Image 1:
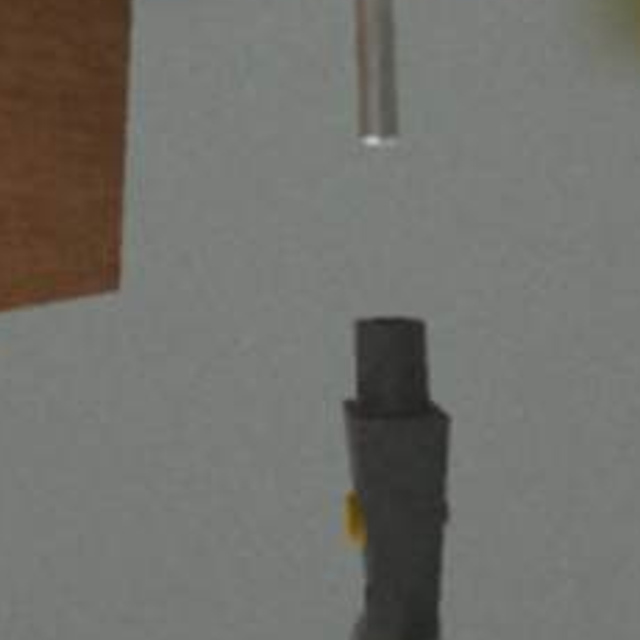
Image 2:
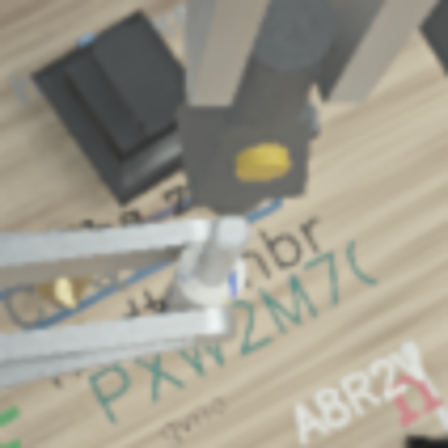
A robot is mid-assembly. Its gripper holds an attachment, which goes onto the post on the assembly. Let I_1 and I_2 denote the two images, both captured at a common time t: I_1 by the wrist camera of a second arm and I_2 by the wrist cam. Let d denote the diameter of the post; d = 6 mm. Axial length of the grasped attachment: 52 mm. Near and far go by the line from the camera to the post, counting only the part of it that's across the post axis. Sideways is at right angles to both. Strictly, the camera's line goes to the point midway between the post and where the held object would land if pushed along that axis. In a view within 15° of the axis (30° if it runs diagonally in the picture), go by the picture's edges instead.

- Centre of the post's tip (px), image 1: [379, 144]
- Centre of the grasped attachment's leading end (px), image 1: [389, 320]
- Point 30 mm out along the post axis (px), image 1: [386, 351]
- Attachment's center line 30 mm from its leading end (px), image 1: [399, 551]
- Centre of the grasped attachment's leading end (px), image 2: [230, 181]
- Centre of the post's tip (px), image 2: [232, 230]
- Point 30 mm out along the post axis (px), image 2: [263, 168]
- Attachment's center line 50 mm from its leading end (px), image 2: [283, 31]
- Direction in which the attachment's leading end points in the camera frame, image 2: [-0.03, 0.30, 0.95]
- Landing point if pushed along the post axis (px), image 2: [208, 232]
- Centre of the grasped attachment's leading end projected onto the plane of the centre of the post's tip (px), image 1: [383, 142]

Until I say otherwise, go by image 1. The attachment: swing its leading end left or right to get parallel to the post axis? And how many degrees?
Right, 0.4°

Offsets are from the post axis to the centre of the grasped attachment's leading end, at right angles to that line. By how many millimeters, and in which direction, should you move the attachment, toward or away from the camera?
4 mm away from the camera

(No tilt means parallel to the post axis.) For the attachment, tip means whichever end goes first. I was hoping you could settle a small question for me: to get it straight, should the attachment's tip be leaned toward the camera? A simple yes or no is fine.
Yes

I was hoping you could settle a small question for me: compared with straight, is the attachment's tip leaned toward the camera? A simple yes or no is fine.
No

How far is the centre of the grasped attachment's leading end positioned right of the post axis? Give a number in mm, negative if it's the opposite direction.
1
